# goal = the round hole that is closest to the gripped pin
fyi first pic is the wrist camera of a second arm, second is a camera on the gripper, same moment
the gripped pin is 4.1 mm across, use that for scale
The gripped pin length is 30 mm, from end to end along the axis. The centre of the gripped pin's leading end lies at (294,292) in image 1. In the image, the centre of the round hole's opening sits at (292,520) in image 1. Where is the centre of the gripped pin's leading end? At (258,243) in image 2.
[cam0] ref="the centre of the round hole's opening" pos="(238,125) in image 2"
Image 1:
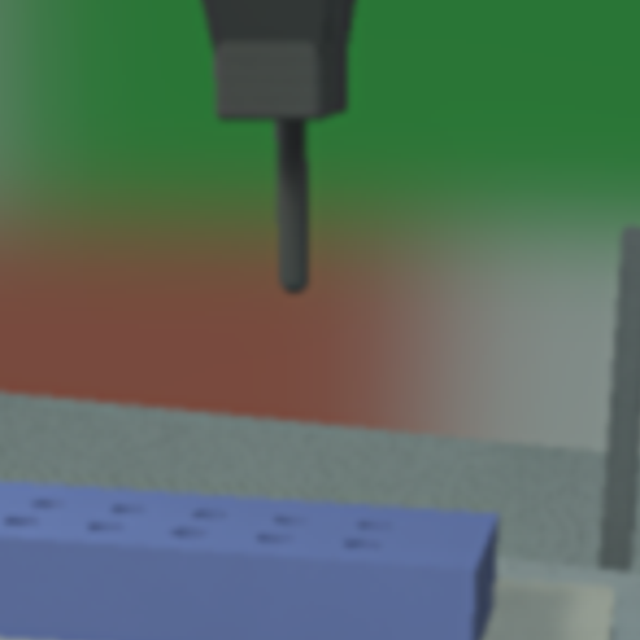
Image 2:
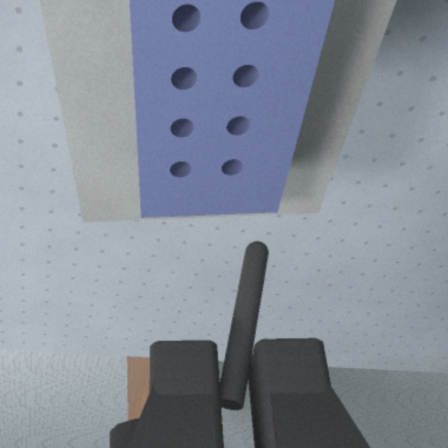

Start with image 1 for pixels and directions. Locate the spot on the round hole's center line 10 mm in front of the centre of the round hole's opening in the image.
(293,446)
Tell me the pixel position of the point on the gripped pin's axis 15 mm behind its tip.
(292,179)
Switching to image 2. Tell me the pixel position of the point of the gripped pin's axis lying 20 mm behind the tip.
(240,343)
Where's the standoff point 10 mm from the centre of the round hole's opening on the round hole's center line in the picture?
(244,161)
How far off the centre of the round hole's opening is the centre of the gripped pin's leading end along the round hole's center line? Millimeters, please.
30.2 mm
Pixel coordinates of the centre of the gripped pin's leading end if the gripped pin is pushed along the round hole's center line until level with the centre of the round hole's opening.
(238,124)
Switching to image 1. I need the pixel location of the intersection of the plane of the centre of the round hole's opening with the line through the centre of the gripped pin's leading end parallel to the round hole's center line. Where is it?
(290,519)
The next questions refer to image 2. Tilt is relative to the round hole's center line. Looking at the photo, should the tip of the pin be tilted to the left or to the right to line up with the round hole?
To the left.
